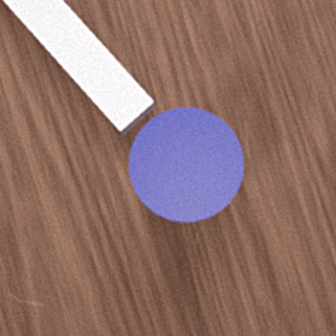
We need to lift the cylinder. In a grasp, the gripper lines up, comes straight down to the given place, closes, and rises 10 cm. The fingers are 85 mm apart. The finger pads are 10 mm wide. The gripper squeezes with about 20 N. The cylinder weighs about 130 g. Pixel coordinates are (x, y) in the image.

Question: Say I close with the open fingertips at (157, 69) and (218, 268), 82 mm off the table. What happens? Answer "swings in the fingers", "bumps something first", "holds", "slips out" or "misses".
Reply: holds
